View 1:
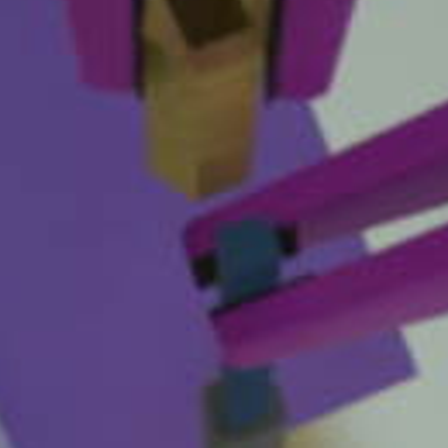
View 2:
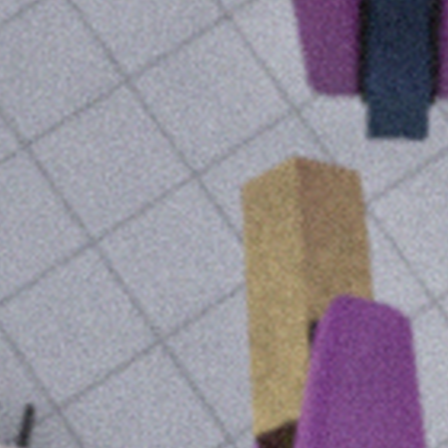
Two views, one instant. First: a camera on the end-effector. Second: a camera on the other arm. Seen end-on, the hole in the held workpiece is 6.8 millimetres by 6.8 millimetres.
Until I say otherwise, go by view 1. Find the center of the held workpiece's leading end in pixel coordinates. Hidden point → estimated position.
[201, 150]
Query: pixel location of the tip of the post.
[249, 242]
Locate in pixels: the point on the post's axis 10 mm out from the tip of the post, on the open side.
[250, 198]
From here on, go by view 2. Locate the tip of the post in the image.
[397, 118]
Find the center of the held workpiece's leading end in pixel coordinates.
[304, 197]
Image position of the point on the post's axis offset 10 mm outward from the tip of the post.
[395, 200]
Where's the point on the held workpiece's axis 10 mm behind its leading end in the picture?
[311, 281]
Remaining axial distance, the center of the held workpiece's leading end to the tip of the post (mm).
7.8 mm
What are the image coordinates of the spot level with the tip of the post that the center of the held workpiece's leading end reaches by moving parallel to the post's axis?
[308, 134]
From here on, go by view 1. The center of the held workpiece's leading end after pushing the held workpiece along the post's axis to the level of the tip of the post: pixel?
[203, 186]
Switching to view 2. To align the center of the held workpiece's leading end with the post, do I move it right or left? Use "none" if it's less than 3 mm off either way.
right
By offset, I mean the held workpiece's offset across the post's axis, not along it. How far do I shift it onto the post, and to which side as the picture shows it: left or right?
8.9 mm to the right
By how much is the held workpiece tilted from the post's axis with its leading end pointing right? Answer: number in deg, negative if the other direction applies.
-6.3
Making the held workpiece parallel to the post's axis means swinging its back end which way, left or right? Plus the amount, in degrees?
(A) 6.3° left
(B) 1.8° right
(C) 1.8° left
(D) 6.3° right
A
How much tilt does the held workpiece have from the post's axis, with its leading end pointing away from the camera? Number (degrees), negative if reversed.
+0.7
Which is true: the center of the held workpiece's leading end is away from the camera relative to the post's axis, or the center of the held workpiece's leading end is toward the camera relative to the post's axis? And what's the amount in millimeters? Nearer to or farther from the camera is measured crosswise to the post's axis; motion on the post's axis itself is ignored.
away, 3.3 mm
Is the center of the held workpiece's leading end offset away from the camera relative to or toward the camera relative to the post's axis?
away
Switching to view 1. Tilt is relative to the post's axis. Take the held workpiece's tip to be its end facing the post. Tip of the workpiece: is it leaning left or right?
Left.
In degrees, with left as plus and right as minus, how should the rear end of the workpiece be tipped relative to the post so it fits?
+2.4°
